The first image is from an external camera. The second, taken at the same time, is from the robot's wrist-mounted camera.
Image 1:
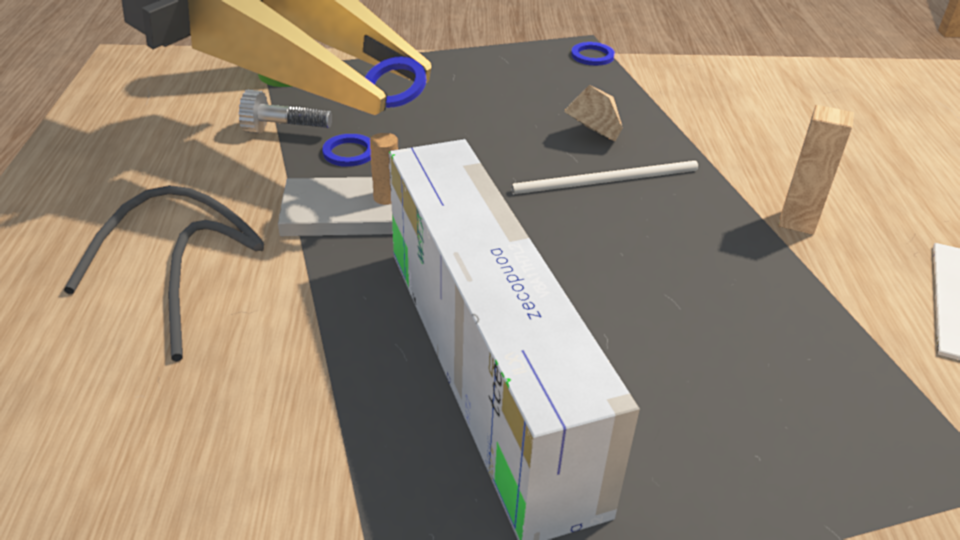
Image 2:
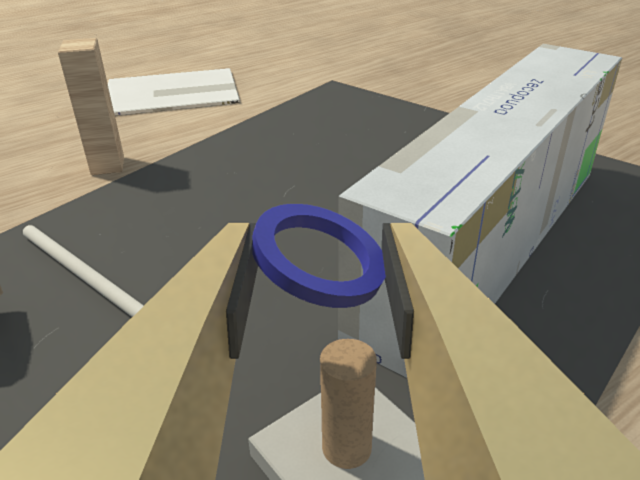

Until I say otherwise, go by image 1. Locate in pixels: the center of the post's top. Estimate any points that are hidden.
[383, 139]
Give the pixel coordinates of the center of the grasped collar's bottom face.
[395, 85]
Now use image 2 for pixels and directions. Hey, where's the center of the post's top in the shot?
[348, 358]
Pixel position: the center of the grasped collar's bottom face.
[316, 259]
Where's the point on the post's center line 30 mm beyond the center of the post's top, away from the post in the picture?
[349, 274]
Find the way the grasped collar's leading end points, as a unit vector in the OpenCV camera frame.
[-0.33, 0.76, 0.56]
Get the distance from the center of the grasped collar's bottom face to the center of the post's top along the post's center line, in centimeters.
3.22 cm
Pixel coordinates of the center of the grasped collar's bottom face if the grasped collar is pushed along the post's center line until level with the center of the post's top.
[319, 349]
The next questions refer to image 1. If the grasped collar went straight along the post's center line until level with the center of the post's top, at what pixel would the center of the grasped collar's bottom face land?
[397, 135]
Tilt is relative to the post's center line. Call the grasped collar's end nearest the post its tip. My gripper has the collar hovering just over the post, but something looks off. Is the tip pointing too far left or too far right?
Too far right.
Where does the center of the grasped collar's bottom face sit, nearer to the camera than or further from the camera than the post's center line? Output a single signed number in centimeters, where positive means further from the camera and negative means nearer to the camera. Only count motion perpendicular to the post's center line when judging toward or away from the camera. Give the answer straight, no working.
0.39
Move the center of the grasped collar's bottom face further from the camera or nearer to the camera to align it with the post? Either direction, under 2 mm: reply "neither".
nearer
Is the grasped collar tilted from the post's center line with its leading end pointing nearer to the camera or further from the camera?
further
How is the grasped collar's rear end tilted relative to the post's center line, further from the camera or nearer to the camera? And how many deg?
nearer, 15°
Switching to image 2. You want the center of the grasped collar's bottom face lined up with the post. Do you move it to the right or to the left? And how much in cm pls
right, 0.83 cm
